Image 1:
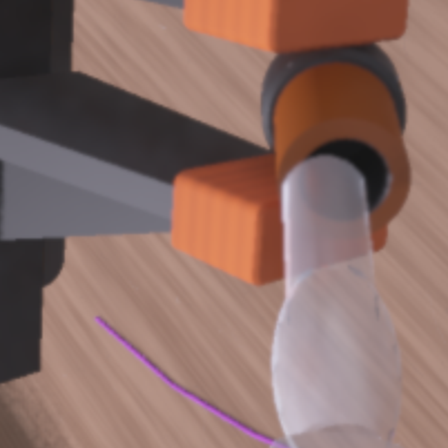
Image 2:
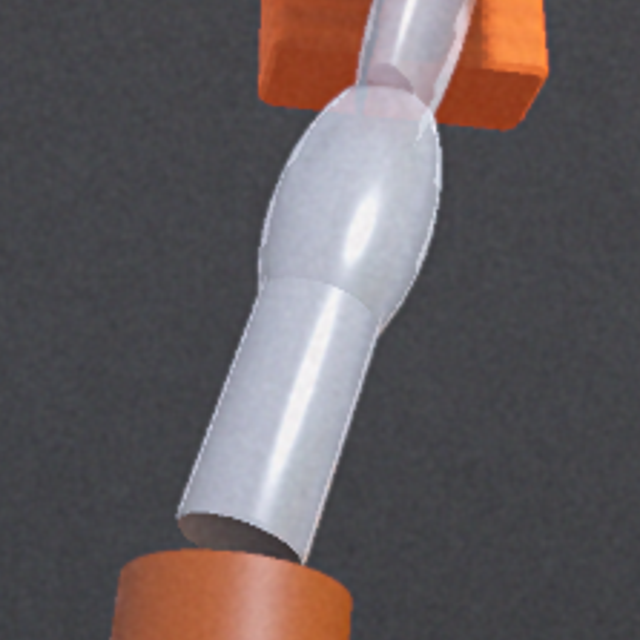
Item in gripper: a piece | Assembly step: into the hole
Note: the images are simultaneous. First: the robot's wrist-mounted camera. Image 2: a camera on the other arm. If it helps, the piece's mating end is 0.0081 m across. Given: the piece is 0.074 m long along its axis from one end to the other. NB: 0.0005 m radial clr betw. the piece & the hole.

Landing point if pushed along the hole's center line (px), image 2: [235, 578]
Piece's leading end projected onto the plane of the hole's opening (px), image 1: [322, 178]
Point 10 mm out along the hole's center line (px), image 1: [351, 226]
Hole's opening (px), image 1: [344, 180]
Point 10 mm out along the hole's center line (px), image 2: [251, 433]
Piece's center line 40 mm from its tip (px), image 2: [412, 39]
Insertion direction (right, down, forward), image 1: [-0.08, -0.35, 0.93]
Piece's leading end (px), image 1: [323, 187]
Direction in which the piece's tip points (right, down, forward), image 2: [-0.33, 0.78, -0.53]
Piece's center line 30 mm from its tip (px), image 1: [340, 422]
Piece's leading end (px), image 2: [238, 543]
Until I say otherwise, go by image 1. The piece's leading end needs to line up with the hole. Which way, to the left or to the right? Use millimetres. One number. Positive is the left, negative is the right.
-2.2
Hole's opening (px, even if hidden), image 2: [235, 589]
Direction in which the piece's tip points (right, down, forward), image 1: [-0.07, -0.55, 0.83]
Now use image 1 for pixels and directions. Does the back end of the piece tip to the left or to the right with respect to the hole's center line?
Left
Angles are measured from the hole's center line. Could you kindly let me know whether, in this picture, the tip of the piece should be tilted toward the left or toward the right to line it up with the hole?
The tip should be tilted toward the left.
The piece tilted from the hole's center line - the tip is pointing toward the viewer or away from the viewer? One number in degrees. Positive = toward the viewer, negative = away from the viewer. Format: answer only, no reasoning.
+13
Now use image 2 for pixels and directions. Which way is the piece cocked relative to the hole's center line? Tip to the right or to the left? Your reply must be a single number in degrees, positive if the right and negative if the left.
-13
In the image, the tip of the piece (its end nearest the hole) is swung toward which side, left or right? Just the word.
left
